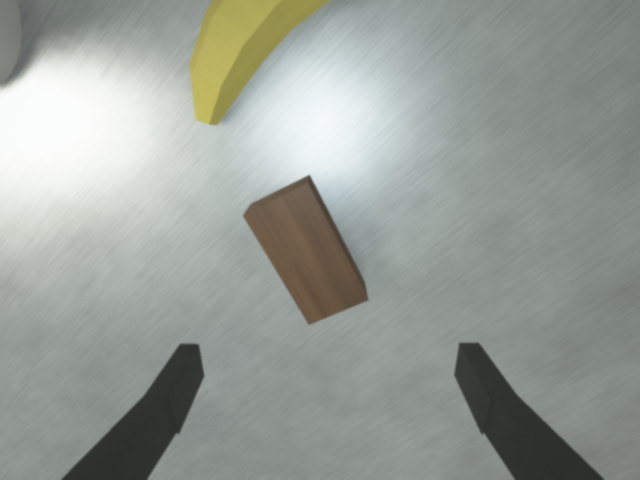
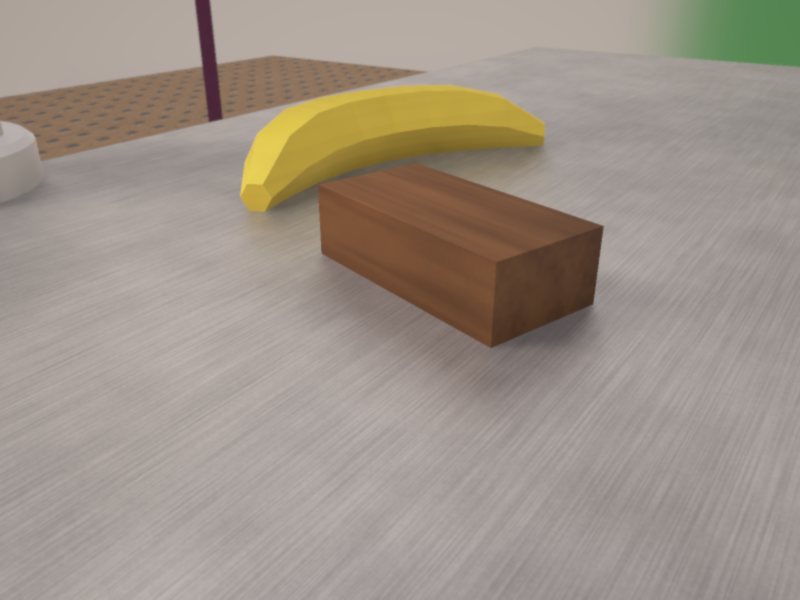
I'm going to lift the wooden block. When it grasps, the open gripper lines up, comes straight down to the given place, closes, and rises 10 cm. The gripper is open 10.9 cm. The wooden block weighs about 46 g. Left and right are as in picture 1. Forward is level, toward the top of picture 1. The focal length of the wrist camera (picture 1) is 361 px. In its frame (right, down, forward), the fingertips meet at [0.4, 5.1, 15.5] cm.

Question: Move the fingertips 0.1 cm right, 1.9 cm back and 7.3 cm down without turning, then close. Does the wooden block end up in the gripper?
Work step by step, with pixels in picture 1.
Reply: Open fingertips: [244, 306] and [415, 305]
Their height above the table: 1.4 cm
Way in: clear.
The fingers overlap it by 0.9 cm from their tips.
They meet a corner or a slope.
That's too steep for friction to hold.
Answer: No

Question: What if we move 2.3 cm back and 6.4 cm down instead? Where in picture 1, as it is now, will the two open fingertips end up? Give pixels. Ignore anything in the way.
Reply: [239, 319] and [416, 318]

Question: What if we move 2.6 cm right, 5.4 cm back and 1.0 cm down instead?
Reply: [271, 432] and [485, 432]
